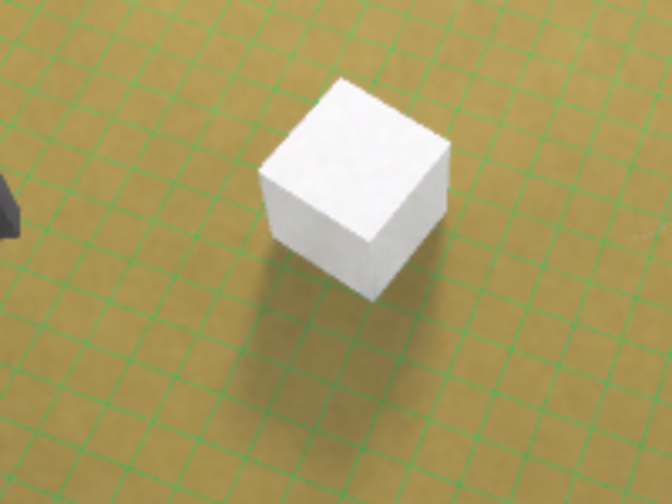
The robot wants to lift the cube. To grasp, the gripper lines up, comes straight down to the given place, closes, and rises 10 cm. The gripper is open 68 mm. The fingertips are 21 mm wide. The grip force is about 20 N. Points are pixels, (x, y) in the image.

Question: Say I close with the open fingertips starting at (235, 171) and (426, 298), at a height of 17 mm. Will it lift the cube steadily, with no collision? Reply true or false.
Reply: true
